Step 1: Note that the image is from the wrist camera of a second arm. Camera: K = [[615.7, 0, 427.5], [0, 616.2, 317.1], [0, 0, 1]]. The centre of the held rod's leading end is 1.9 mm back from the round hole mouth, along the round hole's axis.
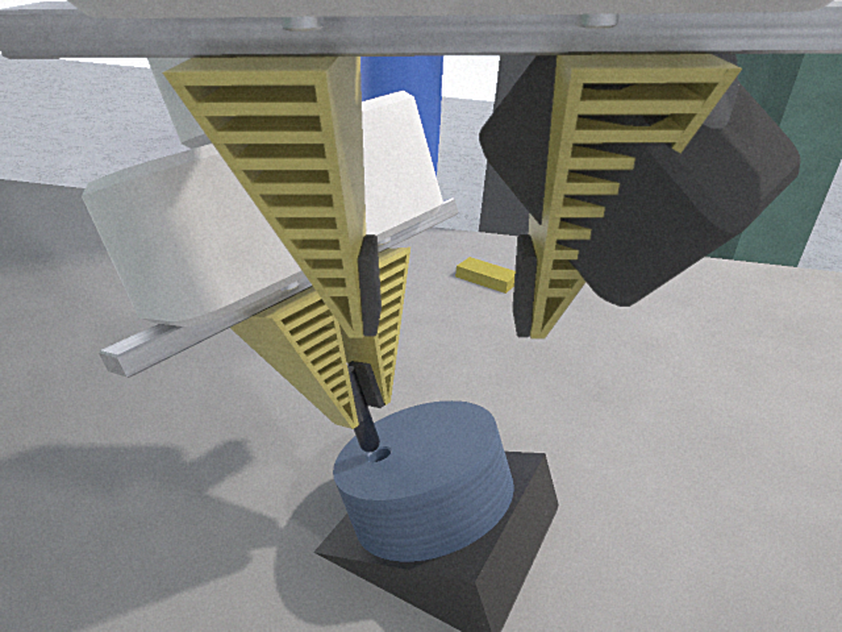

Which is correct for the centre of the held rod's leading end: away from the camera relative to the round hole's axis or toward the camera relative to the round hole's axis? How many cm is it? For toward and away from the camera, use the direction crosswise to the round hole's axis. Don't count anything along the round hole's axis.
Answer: away, 0.06 cm
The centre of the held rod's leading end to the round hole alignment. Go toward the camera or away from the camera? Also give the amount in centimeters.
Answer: toward, 0.06 cm
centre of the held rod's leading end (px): [372, 450]
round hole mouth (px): [378, 454]
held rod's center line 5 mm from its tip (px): [367, 437]
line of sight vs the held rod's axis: 62°
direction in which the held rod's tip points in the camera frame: [0.28, 0.91, 0.32]
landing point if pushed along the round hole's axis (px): [374, 455]
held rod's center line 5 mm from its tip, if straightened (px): [367, 437]
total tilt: 0°
